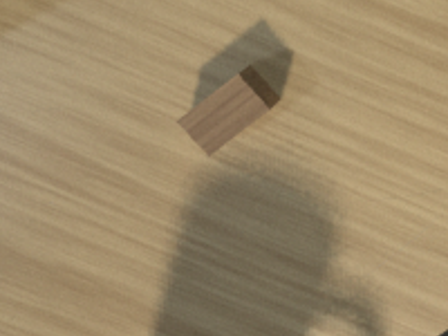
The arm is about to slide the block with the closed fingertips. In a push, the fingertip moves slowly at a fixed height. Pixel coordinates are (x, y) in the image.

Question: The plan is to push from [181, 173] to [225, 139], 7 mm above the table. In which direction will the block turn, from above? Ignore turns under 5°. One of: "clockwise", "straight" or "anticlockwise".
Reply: anticlockwise
